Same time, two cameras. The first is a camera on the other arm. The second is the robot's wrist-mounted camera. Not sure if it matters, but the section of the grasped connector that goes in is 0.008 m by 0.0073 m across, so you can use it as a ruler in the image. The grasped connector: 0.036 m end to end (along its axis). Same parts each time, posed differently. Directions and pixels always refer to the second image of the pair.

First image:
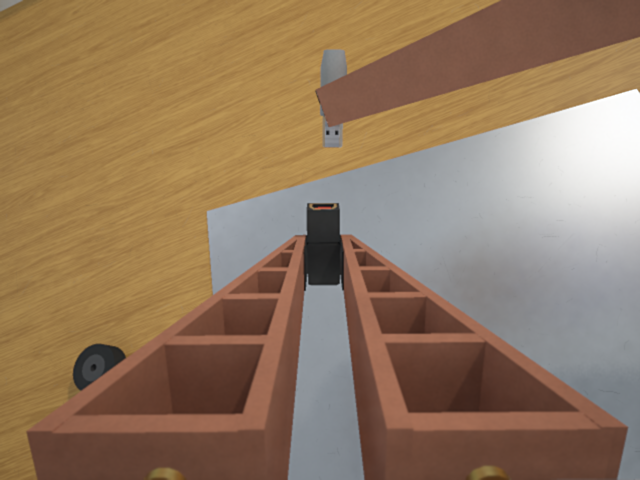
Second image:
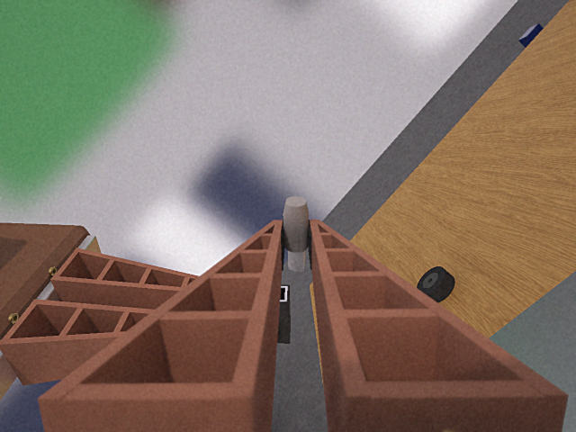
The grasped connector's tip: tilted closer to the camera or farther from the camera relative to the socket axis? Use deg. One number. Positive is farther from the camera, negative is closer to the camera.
+1.5

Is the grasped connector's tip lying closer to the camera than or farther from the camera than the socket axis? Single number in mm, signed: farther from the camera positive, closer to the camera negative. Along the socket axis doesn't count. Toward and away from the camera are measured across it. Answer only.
-4.6

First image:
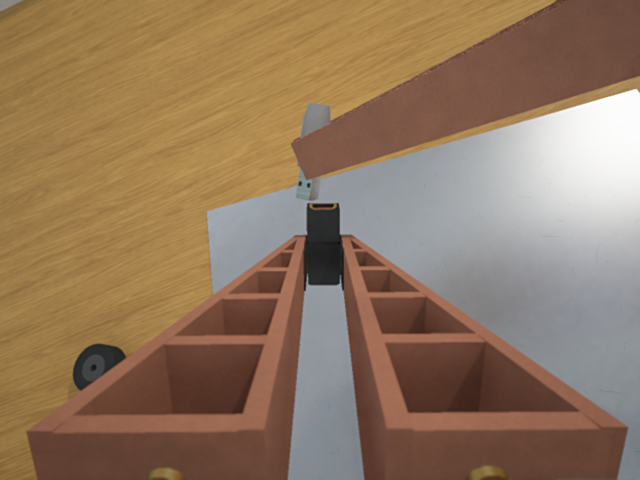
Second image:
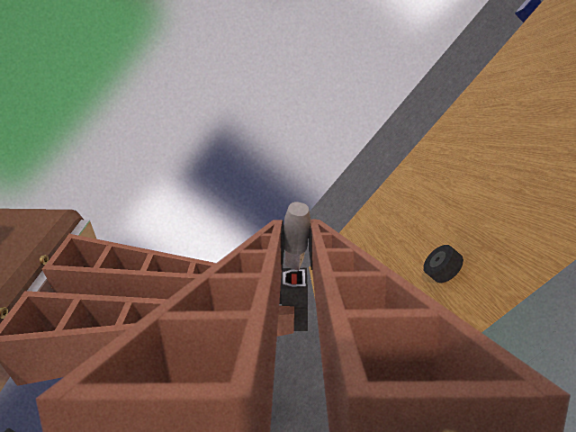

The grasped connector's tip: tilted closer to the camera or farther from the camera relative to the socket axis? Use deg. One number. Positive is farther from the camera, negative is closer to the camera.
+9.6

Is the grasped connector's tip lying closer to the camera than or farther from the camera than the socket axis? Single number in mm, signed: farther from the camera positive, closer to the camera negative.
+6.8

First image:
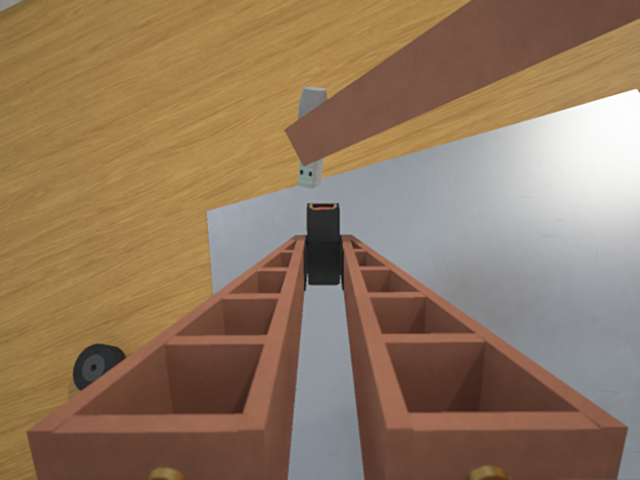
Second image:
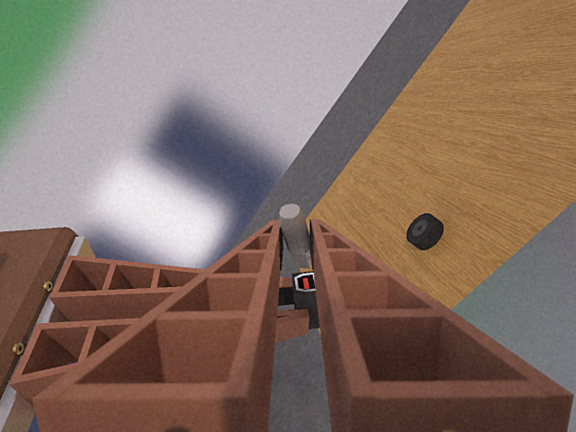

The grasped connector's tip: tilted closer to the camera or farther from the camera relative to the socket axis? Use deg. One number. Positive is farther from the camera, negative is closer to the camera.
+6.0

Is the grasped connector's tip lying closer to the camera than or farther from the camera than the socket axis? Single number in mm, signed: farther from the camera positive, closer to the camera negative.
+5.5

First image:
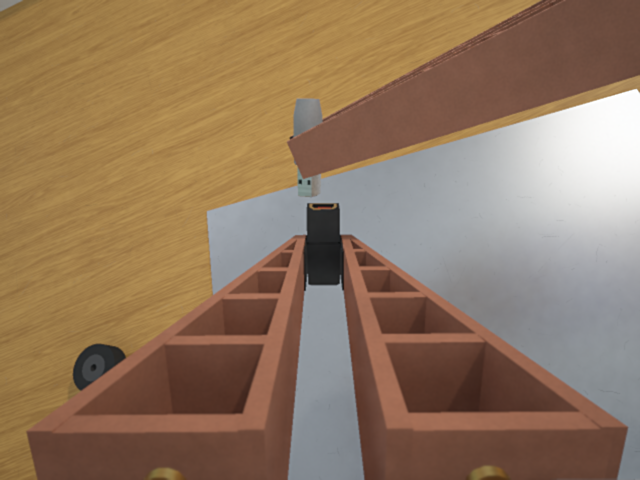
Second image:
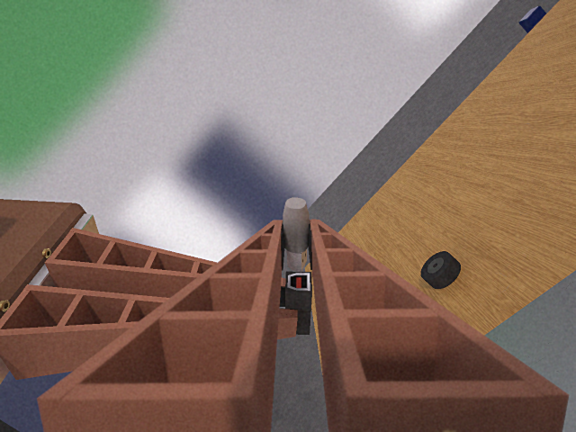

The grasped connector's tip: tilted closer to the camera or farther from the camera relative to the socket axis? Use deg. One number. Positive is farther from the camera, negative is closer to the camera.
+1.3

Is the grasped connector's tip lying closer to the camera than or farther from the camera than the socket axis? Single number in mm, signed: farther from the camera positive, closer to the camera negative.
+5.8

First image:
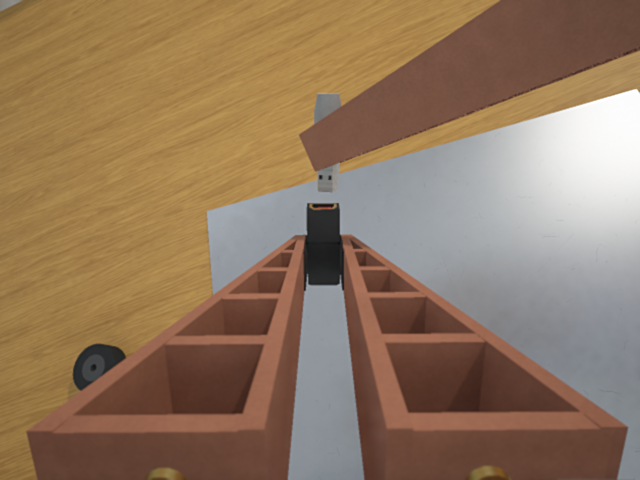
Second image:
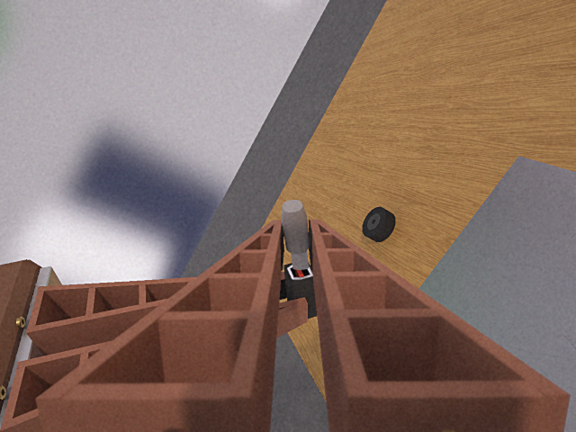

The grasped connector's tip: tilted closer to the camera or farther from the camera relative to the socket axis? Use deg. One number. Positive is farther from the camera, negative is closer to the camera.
+2.1

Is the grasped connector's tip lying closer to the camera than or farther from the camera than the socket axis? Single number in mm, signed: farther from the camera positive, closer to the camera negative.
-1.6

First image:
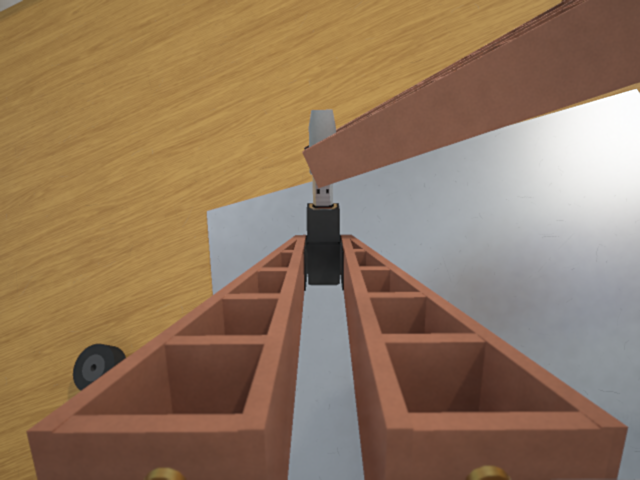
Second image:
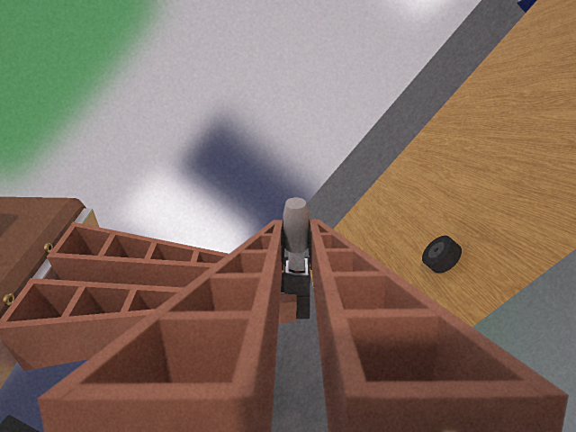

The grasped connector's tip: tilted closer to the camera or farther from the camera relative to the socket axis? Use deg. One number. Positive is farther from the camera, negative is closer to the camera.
0.0

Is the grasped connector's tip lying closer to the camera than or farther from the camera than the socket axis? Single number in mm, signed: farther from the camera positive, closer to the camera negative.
0.0
